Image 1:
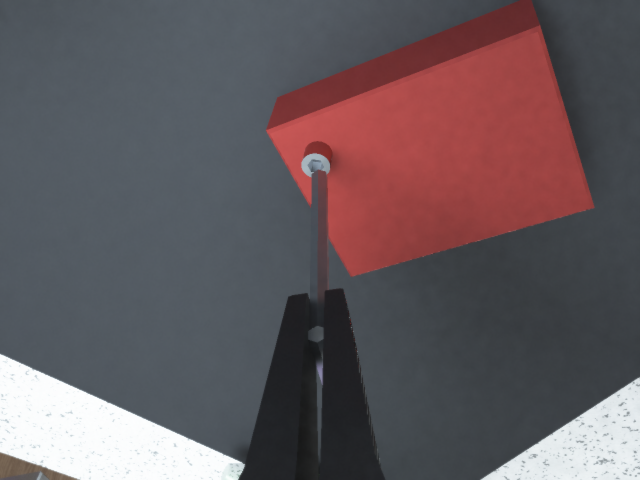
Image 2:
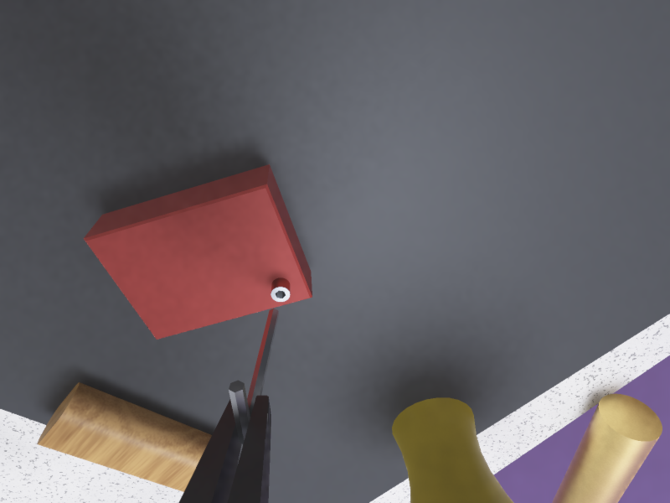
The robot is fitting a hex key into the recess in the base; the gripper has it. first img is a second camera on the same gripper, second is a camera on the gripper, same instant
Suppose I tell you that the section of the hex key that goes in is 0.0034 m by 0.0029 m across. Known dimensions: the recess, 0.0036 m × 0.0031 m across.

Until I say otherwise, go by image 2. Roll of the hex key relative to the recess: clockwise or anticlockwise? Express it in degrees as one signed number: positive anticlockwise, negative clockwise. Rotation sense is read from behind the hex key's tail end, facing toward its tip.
-15
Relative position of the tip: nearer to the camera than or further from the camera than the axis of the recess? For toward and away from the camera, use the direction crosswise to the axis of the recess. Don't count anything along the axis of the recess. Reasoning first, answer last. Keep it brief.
Image 2: tip at (274, 312), recess at (280, 294)
Image 1: tip at (319, 175), recess at (315, 166)
Let g be the gap along the axis, d the offset away from image 2's camera, and s the offset to the right in image 2
s ≈ -1.7 mm
In image 2 it looks 5.6 mm out along the axis: 0.63 g + 0.78 d + 0.01 s = 5.6
In image 1 it looks 1.7 mm out along the axis: 0.55 g - 0.81 d + 0.21 s = 1.7
Solving: g = 6.6 mm, d = 1.9 mm
Answer: Further
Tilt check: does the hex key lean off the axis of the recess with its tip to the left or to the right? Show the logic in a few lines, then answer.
Tip at (274, 312)
30 mm back along its center line: (257, 385)
If it were straight, that would be at (269, 389)
The difference has a component of 13.0 px to the left
At about 3.94 px/mm, that's 13.0 / 3.94 = 3.3 mm
Its tail end leans asin(3.3 / 30) = 6° that way, so its tip points to the right
Answer: Right
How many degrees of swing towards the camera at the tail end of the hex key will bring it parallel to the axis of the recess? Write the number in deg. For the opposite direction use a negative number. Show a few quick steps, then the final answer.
Tip at (274, 312)
30 mm back along its center line: (257, 385)
If it were straight, that would be at (269, 389)
The difference has a component of 2.8 px nearer to the camera
At about 2.6 px/mm, that's 2.8 / 2.6 = 1.1 mm
Its tail end leans asin(1.1 / 30) = 2° that way, so its tip points further from the camera
Answer: -2
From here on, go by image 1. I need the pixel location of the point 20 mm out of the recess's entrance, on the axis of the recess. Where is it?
(303, 223)
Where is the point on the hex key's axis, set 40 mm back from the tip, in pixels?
(319, 321)
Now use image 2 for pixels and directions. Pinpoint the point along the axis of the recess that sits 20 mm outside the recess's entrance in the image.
(278, 338)
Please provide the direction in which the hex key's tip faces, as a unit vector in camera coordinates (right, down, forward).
[0.02, -0.51, 0.86]
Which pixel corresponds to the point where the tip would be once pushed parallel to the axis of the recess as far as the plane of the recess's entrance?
(275, 298)
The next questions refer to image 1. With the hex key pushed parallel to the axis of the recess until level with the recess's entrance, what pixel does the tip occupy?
(323, 158)
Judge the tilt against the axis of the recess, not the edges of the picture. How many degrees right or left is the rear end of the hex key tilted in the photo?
7° right.
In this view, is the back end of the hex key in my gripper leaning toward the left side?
No
